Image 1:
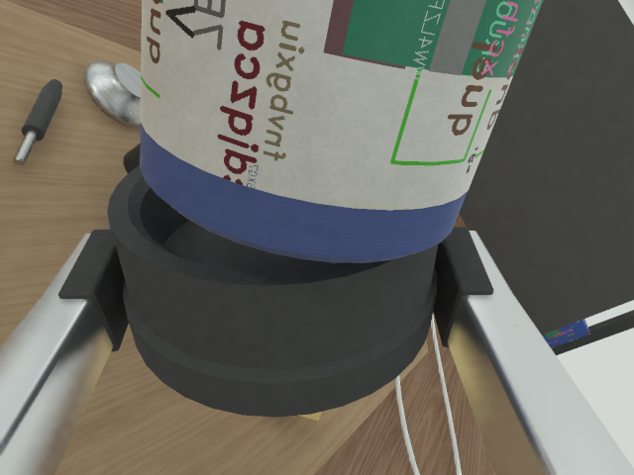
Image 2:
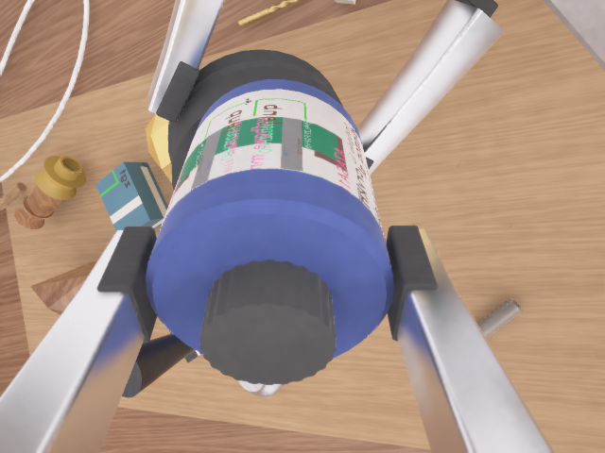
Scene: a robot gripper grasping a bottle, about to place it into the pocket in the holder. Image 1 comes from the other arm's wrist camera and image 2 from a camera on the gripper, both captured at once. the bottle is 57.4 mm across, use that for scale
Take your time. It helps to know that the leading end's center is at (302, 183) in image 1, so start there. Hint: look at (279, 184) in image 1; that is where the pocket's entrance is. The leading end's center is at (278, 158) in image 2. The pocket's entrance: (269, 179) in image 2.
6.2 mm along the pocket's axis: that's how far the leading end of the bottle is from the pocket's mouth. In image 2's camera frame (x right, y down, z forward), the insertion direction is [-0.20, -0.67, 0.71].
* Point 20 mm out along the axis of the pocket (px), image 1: (275, 91)
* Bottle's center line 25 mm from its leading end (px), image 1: (330, 43)
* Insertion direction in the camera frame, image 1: [-0.01, 0.84, 0.54]
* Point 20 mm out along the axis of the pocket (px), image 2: (278, 213)
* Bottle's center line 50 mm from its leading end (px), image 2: (273, 259)
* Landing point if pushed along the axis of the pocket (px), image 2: (275, 148)
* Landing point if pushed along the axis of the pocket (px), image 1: (302, 212)
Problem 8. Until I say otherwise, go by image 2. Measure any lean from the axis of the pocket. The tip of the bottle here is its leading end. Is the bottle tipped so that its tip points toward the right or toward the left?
Its tip points toward the right.
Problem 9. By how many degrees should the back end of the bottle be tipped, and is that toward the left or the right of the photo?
10°, toward the right.
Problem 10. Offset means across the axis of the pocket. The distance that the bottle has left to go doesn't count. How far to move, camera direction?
12.3 mm away from the camera.
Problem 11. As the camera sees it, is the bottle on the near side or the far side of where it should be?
the near side
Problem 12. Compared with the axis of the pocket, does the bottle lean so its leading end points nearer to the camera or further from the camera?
Further
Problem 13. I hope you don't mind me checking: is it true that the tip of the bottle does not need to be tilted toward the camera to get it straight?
No
